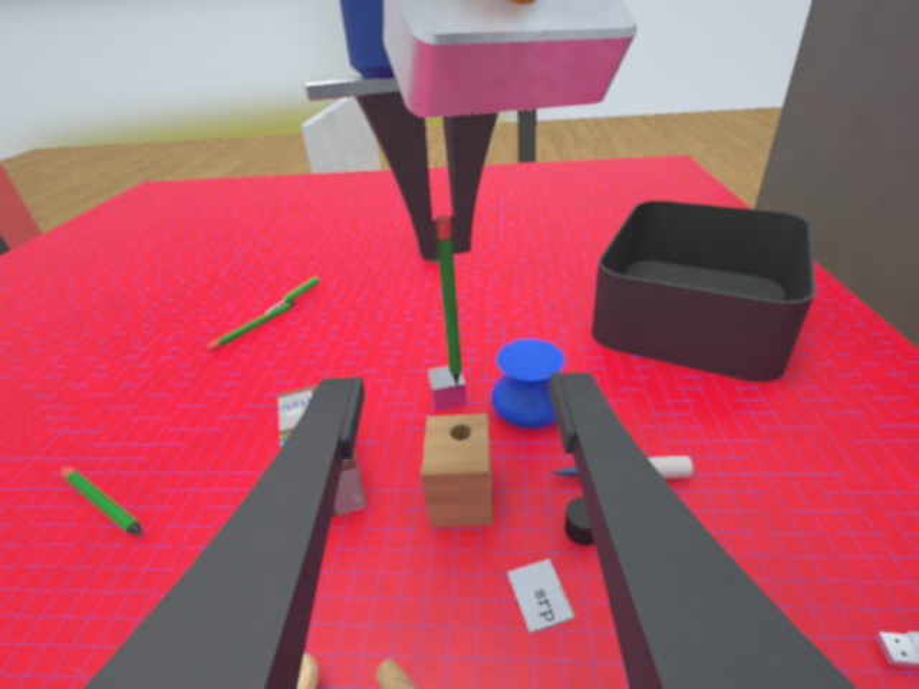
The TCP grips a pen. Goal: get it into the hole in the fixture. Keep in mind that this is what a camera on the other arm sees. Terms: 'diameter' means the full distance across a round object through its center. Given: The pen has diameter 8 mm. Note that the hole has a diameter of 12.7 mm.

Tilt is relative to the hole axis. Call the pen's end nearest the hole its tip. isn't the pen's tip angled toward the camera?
yes
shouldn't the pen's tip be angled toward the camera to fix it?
no
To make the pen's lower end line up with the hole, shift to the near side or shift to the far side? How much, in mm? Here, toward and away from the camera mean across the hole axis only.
13 mm to the near side
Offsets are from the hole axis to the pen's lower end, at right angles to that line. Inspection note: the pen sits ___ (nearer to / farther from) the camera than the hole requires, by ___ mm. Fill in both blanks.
Farther from, 13 mm
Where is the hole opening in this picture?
[460, 431]
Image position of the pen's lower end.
[457, 385]
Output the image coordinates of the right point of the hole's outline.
[471, 430]
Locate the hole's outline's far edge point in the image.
[459, 424]
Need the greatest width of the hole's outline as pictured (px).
21
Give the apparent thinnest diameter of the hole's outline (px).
15
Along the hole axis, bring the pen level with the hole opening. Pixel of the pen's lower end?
[460, 415]
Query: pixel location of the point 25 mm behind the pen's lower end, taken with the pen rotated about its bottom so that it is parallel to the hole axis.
[453, 351]
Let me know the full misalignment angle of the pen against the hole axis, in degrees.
2
